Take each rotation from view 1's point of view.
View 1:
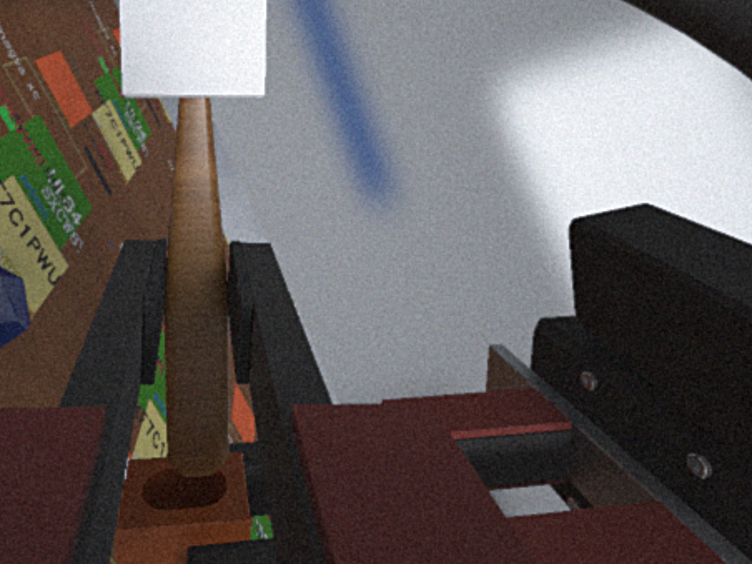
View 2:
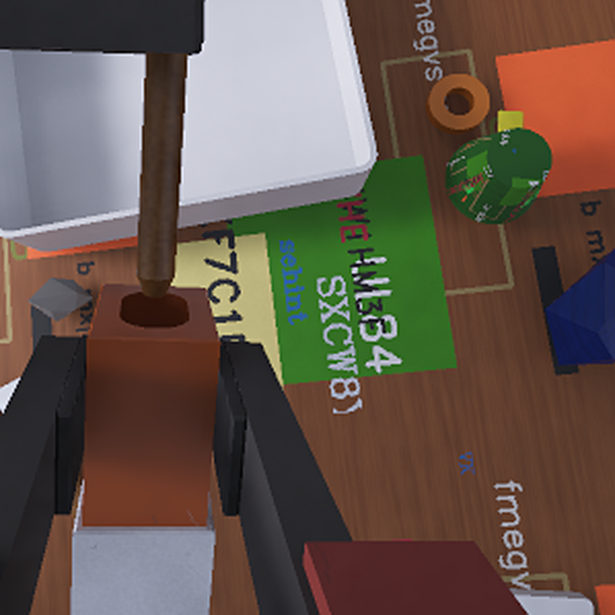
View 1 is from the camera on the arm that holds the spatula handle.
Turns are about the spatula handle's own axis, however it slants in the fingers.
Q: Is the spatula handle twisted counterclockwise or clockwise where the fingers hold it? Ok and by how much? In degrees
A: 0 degrees
